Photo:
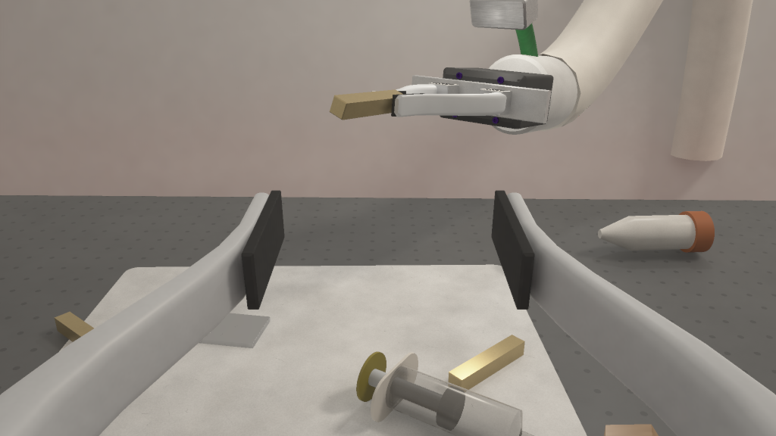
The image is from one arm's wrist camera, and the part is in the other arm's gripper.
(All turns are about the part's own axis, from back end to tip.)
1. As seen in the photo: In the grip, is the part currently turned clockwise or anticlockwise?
clockwise

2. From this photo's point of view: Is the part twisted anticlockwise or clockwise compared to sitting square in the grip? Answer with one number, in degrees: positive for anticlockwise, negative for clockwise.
-19
